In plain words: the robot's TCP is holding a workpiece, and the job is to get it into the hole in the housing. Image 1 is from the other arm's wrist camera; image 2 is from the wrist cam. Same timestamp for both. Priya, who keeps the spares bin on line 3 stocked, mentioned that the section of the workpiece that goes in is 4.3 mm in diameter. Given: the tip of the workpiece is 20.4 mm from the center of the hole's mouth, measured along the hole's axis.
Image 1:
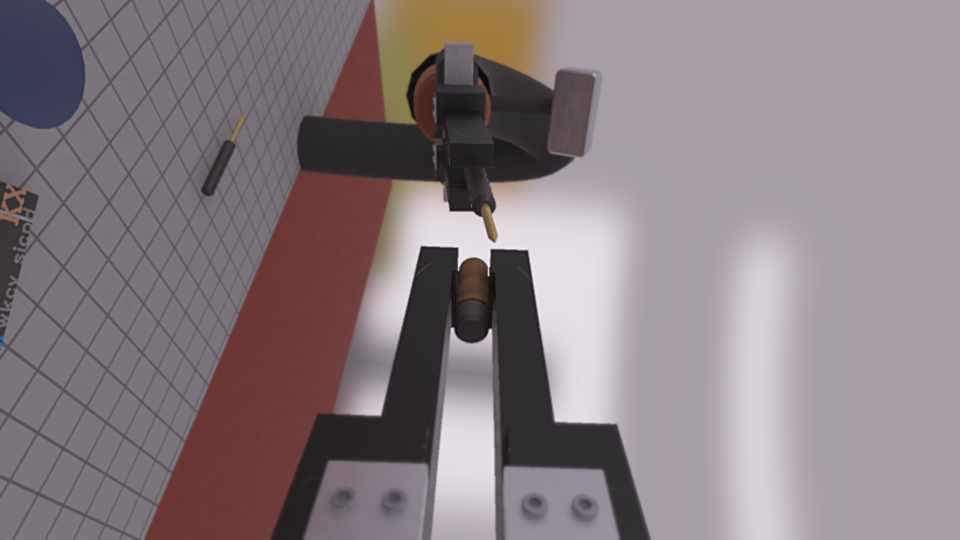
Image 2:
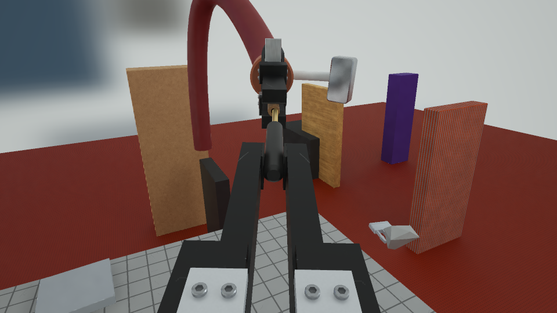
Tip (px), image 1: [494, 242]
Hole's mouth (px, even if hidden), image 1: [473, 269]
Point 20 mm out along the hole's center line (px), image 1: [474, 244]
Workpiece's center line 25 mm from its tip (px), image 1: [487, 218]
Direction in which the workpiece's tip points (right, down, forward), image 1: [0.10, 0.45, -0.89]
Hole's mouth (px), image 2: [273, 111]
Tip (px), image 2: [275, 108]
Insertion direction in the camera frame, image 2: [-0.03, -0.38, 0.92]
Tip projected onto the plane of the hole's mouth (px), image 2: [274, 102]
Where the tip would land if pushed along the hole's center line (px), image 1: [495, 268]

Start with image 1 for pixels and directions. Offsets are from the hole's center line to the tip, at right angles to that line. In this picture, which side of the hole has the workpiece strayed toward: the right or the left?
It has strayed toward the right.

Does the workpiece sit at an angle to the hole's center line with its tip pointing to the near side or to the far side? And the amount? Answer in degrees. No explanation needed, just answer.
1 degree to the near side

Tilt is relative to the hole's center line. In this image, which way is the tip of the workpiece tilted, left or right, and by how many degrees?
Right, 6 degrees

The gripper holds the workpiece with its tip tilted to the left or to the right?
The tip is tilted to the right.

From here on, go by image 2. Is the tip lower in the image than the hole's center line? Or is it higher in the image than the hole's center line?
Higher

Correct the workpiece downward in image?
Yes

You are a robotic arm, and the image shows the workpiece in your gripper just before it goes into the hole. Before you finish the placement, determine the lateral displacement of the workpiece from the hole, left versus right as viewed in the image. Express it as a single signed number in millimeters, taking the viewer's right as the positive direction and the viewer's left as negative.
+0.9 mm

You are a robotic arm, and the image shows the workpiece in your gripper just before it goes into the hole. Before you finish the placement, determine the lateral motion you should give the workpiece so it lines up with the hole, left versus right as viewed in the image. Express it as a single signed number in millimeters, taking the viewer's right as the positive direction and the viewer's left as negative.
-0.9 mm
